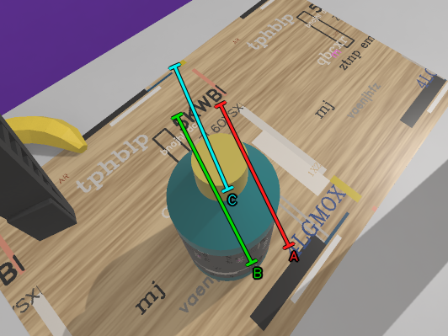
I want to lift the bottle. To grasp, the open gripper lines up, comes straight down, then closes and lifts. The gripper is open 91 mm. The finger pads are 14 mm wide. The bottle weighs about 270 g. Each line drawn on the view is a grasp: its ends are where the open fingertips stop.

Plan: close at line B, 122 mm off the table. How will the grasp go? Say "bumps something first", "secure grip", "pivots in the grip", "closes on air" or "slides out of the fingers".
secure grip
